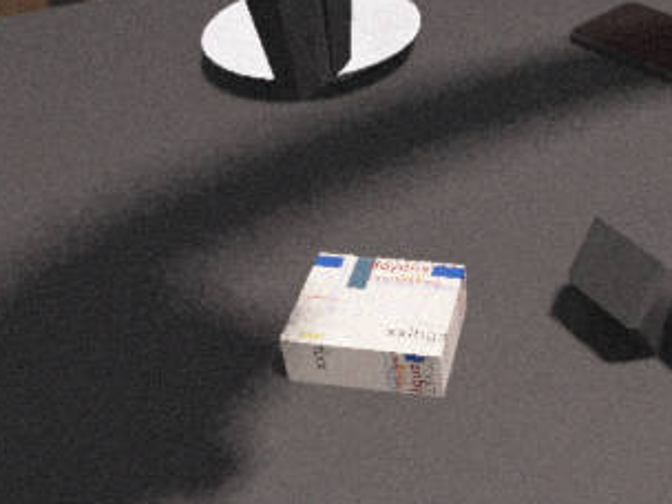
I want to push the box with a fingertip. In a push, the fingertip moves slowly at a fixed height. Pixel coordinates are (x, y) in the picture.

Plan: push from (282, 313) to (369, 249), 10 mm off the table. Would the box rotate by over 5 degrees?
Yes
